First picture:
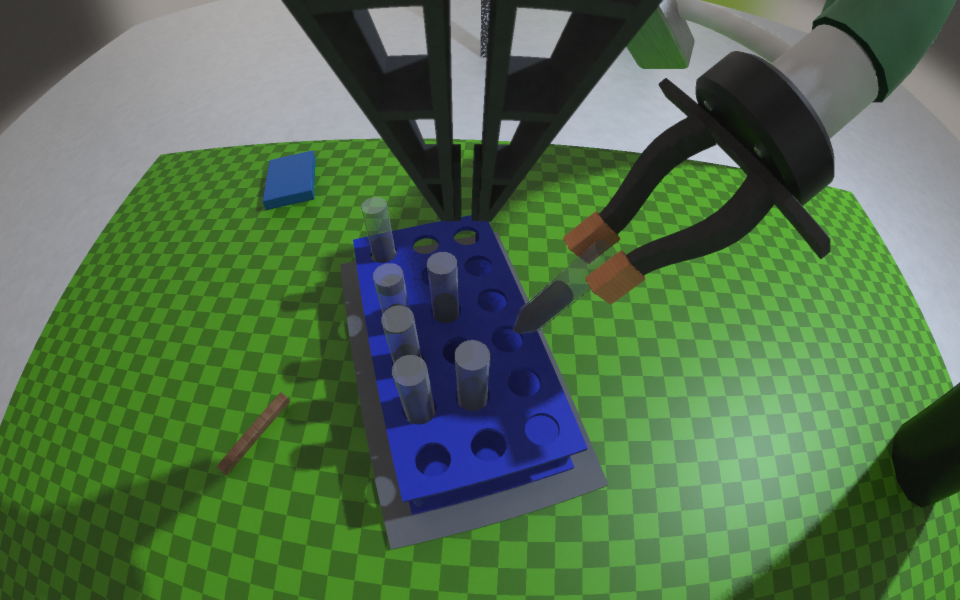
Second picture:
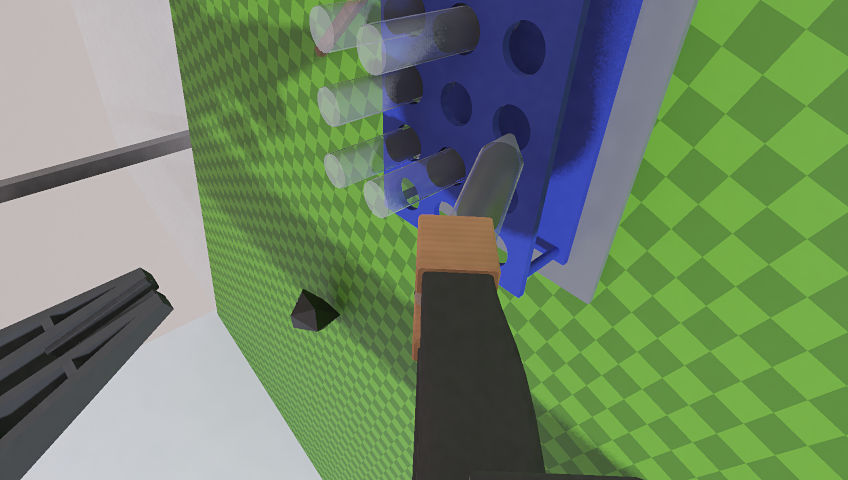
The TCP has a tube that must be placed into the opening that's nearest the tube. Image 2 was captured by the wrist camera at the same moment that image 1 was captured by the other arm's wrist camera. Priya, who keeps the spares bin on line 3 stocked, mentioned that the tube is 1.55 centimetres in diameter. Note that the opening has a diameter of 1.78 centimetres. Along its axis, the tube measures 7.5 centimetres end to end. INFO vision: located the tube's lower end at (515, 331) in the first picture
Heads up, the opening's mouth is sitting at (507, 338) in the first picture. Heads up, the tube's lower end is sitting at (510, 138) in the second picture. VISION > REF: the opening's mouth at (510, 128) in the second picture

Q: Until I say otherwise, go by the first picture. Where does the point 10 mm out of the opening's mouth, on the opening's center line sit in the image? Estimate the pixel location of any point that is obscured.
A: (508, 328)

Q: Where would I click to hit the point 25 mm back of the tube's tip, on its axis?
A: (542, 308)

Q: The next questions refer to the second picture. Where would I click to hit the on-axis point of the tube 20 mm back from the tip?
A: (496, 172)

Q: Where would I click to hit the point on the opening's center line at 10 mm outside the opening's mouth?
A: (492, 136)

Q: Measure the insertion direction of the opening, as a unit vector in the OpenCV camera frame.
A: [0.74, -0.40, 0.55]

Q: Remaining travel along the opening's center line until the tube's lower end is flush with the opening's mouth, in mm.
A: 5.9 mm

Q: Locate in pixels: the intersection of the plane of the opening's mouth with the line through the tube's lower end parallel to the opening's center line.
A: (520, 133)

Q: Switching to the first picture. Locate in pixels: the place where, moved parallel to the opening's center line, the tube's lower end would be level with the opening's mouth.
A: (515, 336)

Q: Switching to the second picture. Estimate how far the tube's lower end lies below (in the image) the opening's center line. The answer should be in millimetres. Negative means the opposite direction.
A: 3.0

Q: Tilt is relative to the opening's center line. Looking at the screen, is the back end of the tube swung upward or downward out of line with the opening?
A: downward

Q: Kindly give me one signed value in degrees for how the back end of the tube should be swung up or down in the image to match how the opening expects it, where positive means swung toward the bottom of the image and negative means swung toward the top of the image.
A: -24.5°

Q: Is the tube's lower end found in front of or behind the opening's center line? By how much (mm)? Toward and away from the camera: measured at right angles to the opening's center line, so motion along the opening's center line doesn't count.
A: in front, 3.5 mm

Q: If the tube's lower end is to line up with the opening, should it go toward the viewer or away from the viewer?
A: away

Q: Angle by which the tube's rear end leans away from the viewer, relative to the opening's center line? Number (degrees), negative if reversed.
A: -16.0
